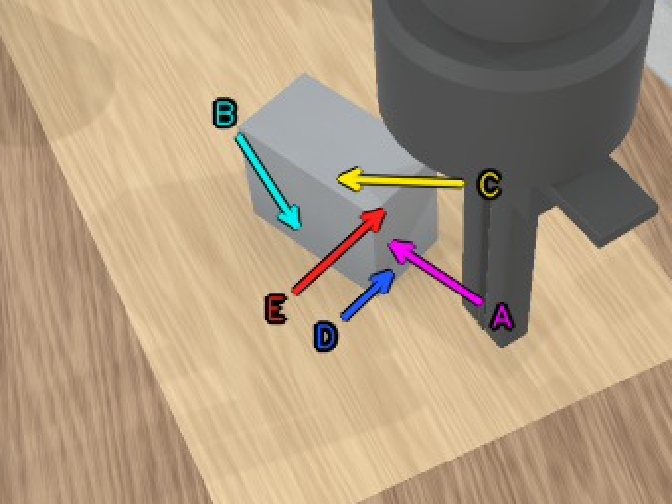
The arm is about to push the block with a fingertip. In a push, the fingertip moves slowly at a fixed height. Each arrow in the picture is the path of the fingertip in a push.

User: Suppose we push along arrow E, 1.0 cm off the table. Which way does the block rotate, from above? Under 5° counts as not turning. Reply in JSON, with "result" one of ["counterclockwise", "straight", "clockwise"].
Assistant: {"result": "counterclockwise"}
